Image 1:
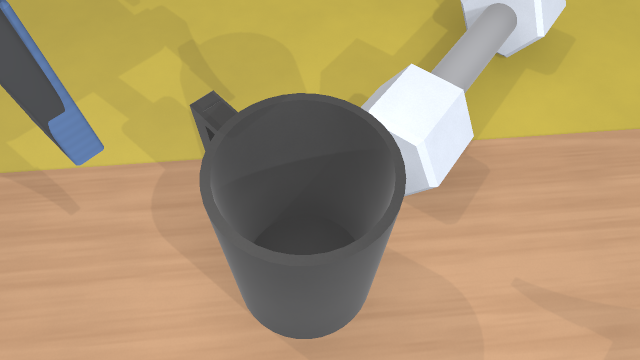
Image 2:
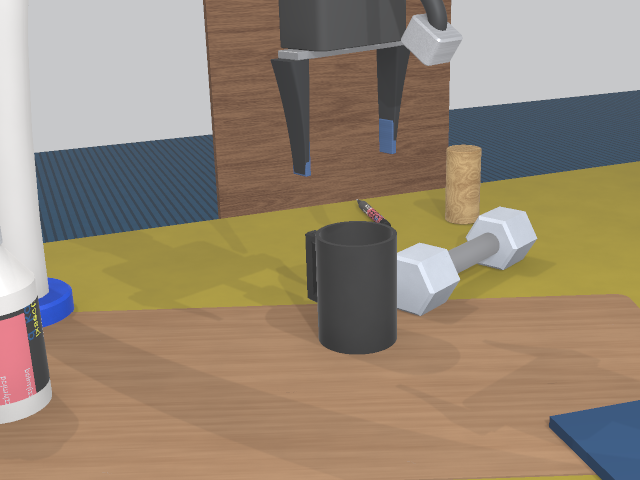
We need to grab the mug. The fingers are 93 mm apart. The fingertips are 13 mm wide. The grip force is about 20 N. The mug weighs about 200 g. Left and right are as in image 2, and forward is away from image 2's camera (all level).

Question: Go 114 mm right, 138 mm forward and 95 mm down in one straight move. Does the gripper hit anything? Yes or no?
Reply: No
